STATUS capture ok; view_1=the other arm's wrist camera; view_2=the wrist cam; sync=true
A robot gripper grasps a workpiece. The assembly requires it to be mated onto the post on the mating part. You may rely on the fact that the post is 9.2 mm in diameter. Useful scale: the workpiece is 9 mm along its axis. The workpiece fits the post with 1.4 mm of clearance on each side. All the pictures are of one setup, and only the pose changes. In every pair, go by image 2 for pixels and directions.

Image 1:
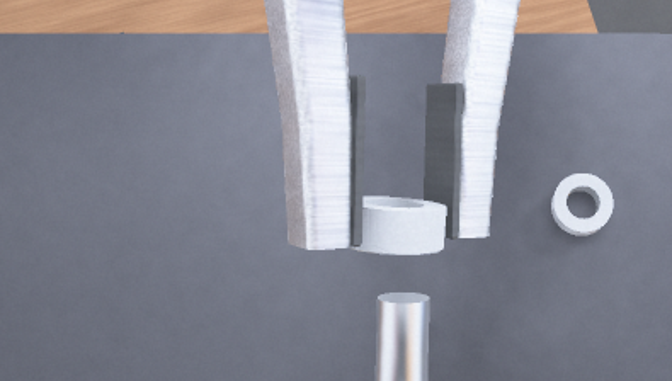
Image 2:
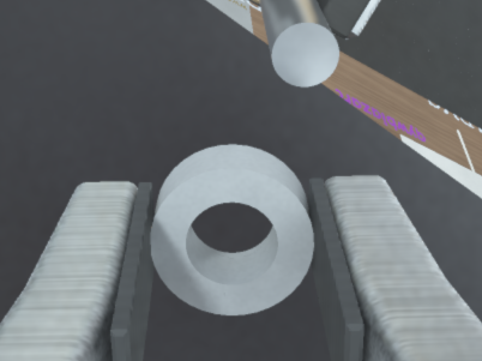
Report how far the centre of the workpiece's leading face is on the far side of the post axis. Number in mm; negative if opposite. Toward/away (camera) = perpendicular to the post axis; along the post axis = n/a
19.5
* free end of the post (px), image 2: x=305, y=55
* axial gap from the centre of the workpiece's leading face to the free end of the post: 5.8 mm

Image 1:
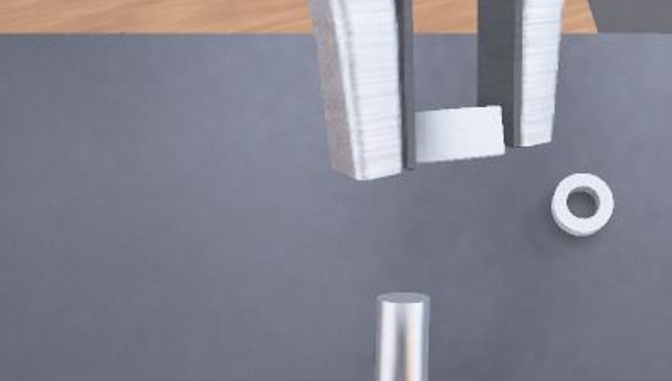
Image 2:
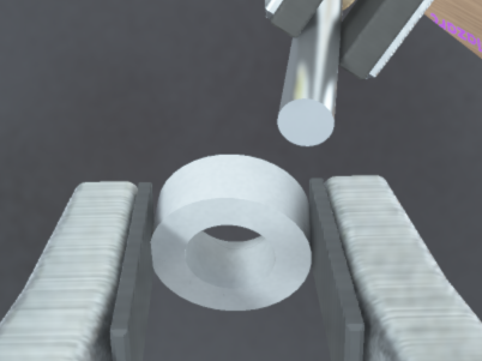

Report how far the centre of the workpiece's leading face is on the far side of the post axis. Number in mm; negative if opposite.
1.0
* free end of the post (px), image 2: x=305, y=122
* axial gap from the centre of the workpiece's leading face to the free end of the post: 24.4 mm

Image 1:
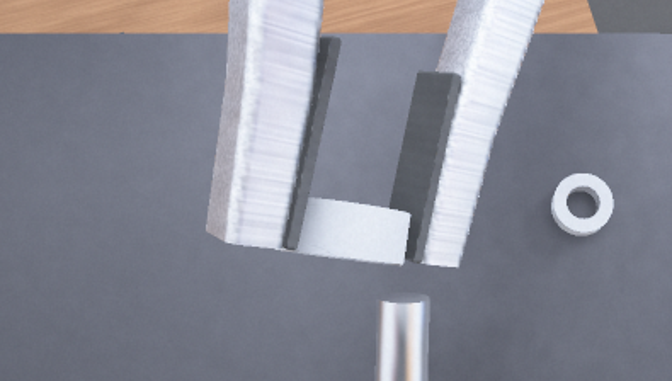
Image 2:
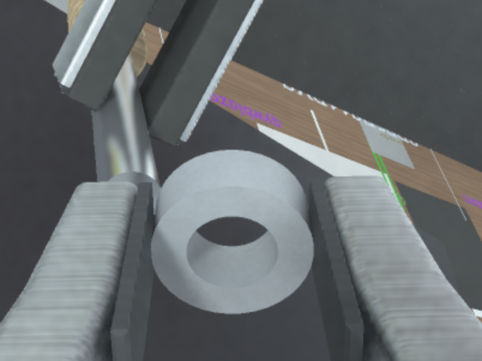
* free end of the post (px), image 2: x=130, y=198
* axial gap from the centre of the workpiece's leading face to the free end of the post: 8.3 mm
